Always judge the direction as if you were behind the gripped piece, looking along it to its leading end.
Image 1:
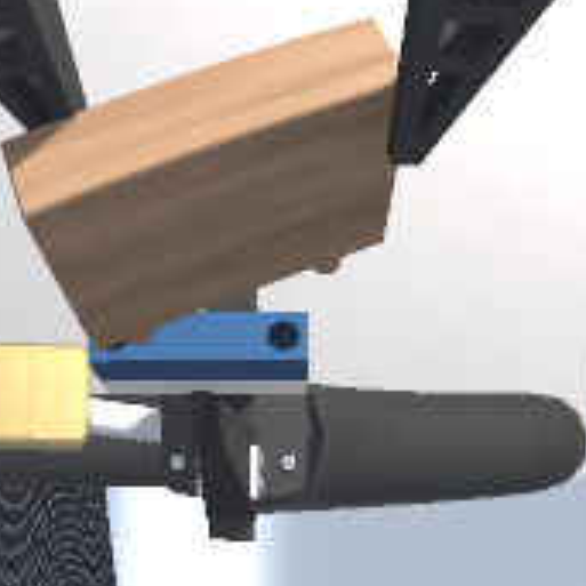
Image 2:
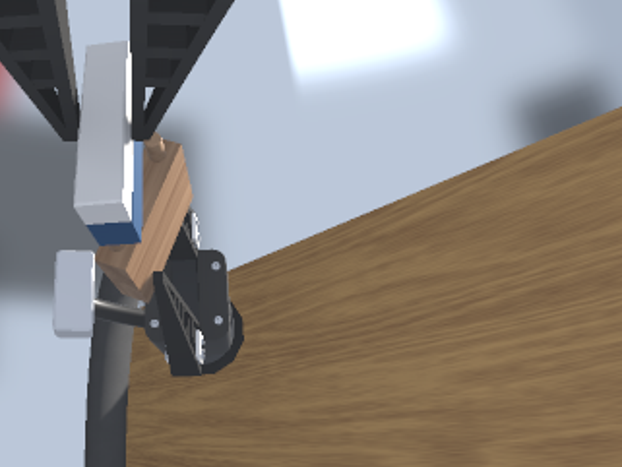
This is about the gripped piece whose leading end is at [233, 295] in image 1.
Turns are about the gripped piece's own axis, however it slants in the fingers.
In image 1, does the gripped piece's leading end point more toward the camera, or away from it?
away
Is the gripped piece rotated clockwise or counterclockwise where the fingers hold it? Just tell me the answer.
counterclockwise
